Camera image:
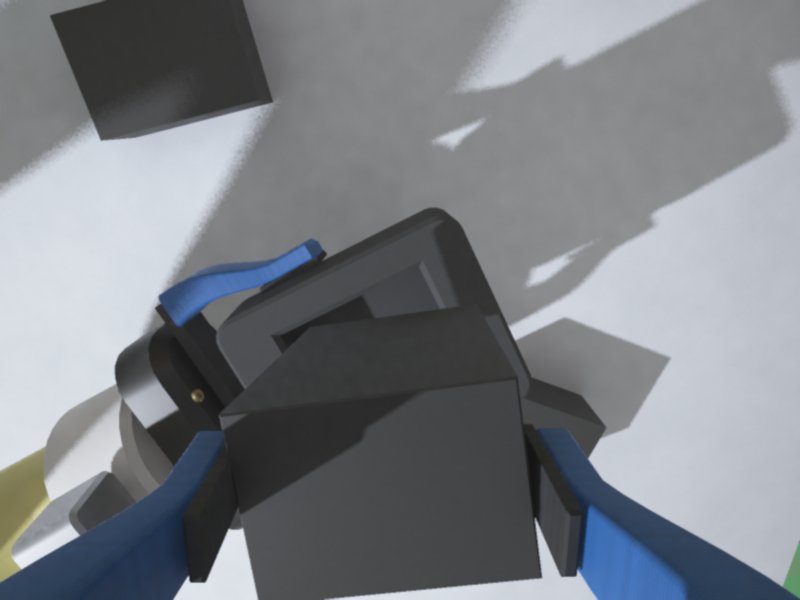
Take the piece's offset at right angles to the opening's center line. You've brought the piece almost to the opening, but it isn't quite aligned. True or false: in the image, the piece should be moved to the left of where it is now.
True

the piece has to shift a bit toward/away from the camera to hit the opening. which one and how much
away, 4.2 mm

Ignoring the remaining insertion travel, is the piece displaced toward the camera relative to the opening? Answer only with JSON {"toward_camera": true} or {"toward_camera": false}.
{"toward_camera": true}

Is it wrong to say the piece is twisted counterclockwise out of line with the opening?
Yes

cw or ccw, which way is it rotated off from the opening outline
cw

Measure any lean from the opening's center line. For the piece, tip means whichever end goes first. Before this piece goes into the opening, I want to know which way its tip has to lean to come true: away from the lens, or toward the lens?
Toward the lens

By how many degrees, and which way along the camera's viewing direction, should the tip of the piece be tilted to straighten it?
6° toward the camera

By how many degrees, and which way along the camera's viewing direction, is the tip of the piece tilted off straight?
6° away from the camera

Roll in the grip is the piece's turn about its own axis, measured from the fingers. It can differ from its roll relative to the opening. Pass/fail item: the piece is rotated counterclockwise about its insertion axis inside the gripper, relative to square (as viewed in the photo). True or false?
True

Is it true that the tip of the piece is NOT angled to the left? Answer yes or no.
yes

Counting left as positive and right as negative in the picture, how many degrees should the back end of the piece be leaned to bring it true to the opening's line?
-5°
